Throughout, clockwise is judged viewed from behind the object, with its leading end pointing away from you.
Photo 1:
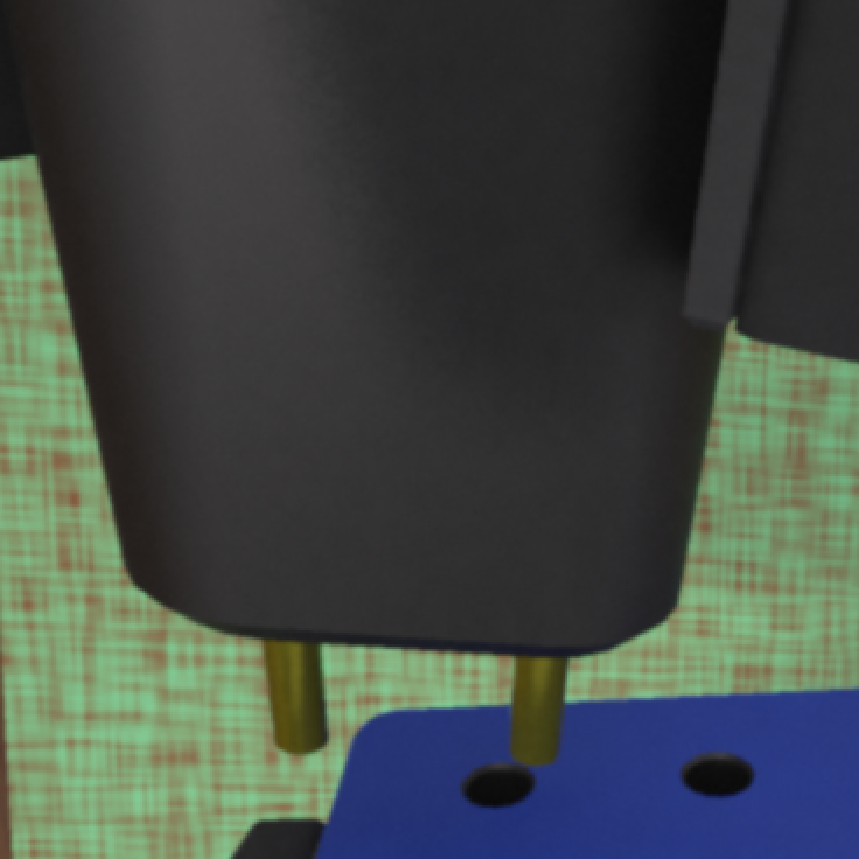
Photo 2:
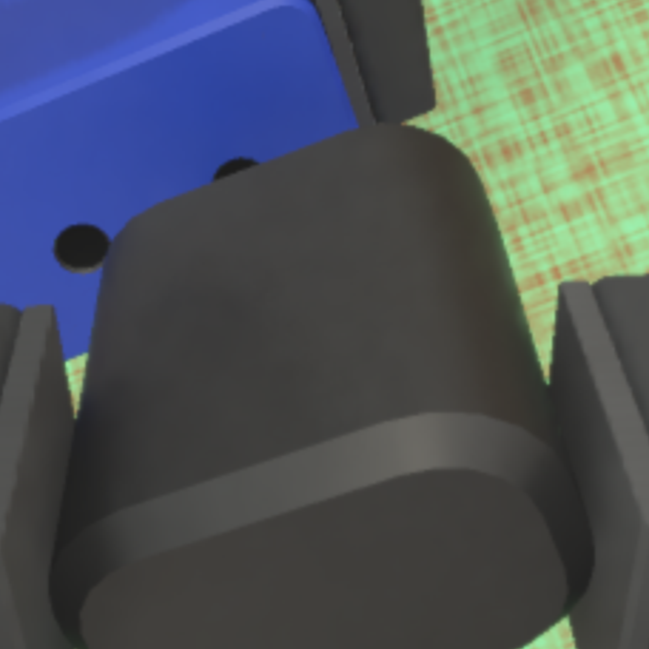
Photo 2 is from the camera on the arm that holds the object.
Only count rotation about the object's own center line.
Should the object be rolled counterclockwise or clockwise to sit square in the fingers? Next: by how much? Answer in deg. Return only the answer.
21 deg clockwise
